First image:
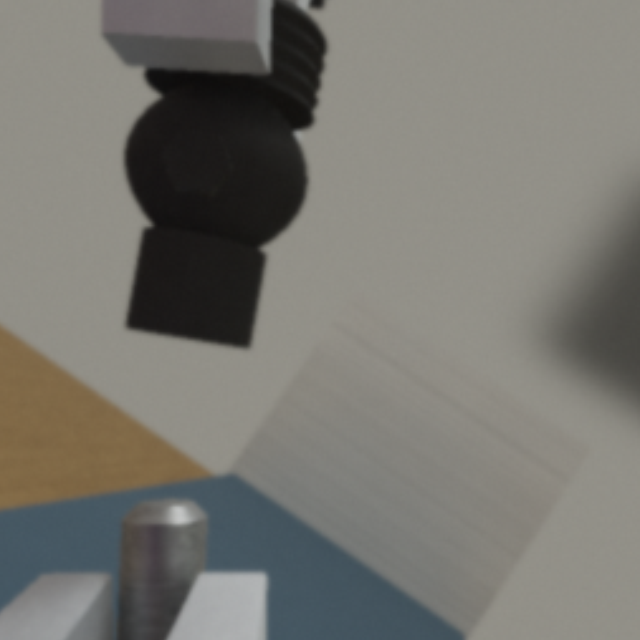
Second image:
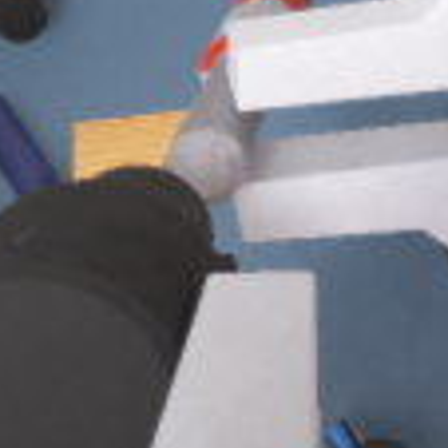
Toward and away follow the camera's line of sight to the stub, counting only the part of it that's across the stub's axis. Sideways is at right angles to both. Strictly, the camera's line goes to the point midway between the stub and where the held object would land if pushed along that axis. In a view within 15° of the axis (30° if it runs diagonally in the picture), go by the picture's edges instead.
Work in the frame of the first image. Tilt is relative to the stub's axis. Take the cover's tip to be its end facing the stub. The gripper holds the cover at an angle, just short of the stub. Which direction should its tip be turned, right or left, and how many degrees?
Right, 7 degrees
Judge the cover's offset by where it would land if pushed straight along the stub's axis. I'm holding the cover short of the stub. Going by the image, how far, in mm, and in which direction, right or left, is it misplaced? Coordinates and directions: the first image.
2 mm, right
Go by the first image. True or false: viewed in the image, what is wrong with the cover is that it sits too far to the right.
True
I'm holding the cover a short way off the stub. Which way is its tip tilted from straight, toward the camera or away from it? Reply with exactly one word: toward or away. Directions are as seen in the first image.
away
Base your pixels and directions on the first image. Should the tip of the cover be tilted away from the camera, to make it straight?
No
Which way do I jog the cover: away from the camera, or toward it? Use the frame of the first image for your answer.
toward
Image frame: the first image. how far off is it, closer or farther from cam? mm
farther, 4 mm
